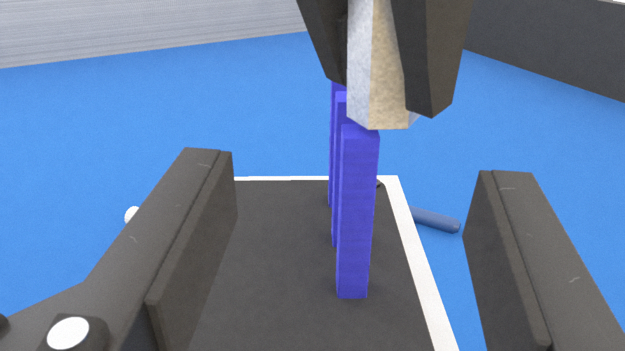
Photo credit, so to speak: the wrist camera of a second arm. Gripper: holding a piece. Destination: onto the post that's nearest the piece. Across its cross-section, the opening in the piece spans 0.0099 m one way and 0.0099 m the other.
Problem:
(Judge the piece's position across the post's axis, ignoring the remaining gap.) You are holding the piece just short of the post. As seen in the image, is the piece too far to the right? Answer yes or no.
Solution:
Yes
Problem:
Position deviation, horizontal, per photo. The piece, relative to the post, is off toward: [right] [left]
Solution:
Right
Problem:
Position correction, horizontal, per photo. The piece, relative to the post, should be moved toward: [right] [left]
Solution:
Left
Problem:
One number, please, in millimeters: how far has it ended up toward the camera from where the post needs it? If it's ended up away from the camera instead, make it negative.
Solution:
-4.4 mm
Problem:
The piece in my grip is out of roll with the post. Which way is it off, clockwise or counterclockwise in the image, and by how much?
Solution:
Clockwise, by 32°.
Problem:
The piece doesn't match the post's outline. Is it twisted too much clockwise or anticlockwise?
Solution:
clockwise
